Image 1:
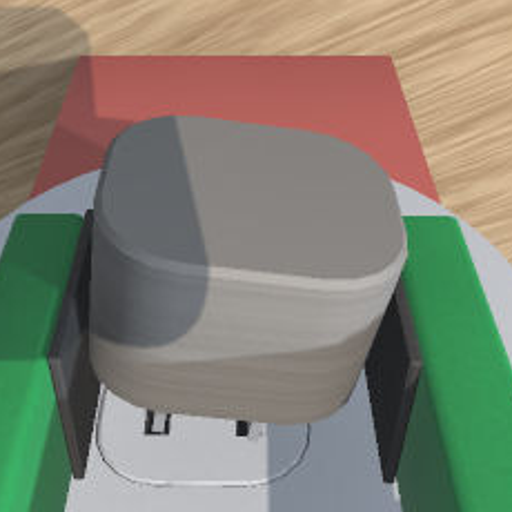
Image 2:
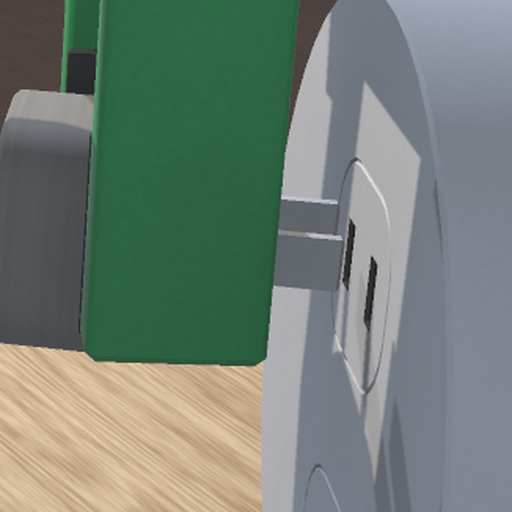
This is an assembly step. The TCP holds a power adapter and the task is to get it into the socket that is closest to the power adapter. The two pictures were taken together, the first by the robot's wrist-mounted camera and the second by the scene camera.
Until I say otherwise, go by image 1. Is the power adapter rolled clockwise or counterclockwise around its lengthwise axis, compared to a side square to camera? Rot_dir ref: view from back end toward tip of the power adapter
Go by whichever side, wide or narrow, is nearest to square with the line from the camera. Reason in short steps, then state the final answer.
Across its tip, its midline runs from (154, 413) to (256, 423)
Square to the camera, that would run from (155, 407) to (256, 429)
So it's rolled about 8° counterclockwise
Answer: Counterclockwise

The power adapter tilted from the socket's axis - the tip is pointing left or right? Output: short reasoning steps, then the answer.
Tip at (205, 418)
30 mm back along its center line: (239, 257)
If it were straight, that would be at (200, 253)
The difference has a component of 38.5 px right
At about 8.95 px/mm, that's 38.5 / 8.95 = 4.3 mm
Its back end leans asin(4.3 / 30) = 8° that way, so its tip points left
Answer: Left

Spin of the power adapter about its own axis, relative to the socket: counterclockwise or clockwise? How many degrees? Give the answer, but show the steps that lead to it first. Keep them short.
Across its tip, its midline runs from (154, 413) to (256, 423)
Matched to the socket, that would run from (154, 413) to (256, 423)
So it's rolled about 0°
Answer: 0 degrees

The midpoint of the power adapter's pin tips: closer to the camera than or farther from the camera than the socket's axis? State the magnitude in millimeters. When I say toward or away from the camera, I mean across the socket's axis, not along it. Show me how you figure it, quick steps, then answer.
Image 1: tip at (205, 418), socket at (203, 411)
Image 2: tip at (339, 245), socket at (359, 273)
Let g be the gap along the axis, d the offset away from image 1's camera, and s the offset to the right in image 1
s ≈ 0.3 mm
In image 1 it looks -1.0 mm out along the axis: 0.61 g + 0.79 d = -1.0
In image 2 it looks 2.3 mm out along the axis: 0.98 g + 0.06 d + 0.21 s = 2.3
Solving: g = 2.5 mm, d = -3.2 mm
Answer: Closer, 3.2 mm

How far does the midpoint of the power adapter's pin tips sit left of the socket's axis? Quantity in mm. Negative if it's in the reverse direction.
-0.3

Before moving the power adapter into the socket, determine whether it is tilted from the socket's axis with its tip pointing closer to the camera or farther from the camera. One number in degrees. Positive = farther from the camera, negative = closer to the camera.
1

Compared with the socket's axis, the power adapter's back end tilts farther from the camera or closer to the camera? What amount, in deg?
Closer, 1 degree
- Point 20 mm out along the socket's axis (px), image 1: (200, 311)
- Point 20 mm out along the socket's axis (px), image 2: (187, 267)
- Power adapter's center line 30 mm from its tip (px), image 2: (81, 220)
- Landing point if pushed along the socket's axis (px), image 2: (361, 246)
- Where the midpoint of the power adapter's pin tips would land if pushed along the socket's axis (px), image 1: (206, 430)
